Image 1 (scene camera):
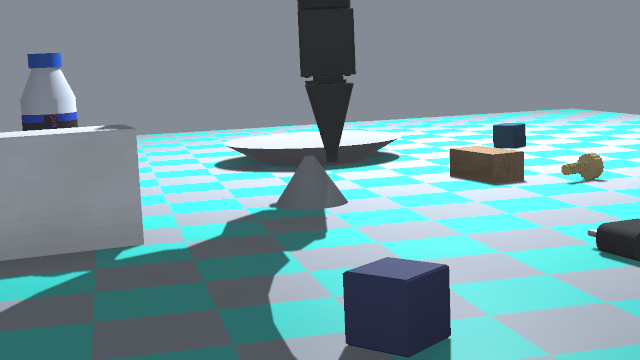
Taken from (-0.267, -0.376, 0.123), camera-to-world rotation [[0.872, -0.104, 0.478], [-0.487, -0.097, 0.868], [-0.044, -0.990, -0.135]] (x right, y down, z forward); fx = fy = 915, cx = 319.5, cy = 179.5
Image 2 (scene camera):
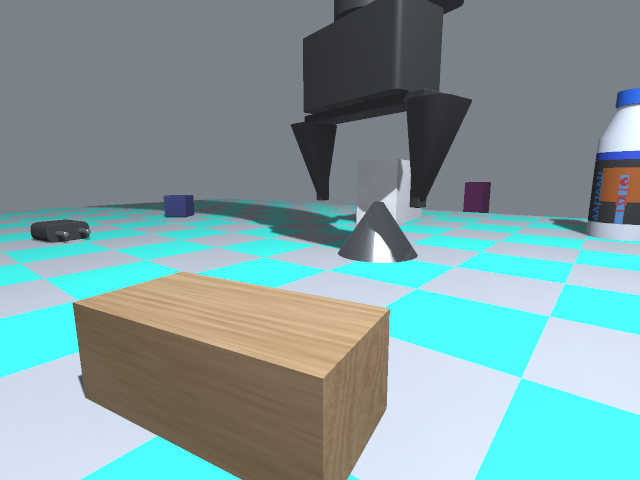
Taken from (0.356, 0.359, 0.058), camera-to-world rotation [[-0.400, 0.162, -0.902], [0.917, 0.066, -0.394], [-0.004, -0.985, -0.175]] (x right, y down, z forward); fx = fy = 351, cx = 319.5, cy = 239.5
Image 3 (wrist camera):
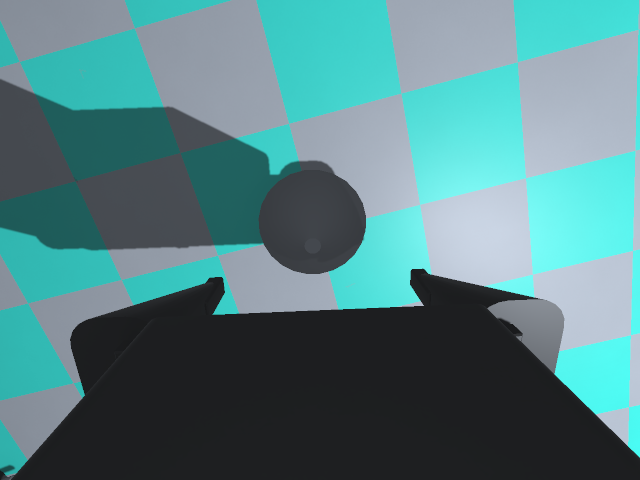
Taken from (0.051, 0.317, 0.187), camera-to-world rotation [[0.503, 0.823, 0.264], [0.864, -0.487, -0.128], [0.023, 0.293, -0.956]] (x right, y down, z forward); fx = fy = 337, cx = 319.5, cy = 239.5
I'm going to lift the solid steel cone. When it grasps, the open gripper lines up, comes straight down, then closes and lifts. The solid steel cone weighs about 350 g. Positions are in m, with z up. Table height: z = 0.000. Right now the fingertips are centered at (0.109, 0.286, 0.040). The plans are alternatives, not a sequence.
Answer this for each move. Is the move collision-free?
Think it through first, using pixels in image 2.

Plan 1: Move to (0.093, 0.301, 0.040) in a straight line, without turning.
Path of the gripper's tip: (363, 203) to (388, 202)
Height above the table: 0.040 m to 0.040 m
Nothing is in the way.
Answer: Yes

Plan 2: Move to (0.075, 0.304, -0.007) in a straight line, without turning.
Path of the gripper's tip: (363, 203) to (396, 258)
Height above the table: 0.040 m to -0.007 m
After 0.053 m, a finger hits the table at (356, 243).
Answer: No

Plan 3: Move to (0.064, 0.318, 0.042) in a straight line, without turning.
Path of the gripper's tip: (363, 203) to (417, 198)
Height above the table: 0.040 m to 0.042 m
Nothing is in the way.
Answer: Yes
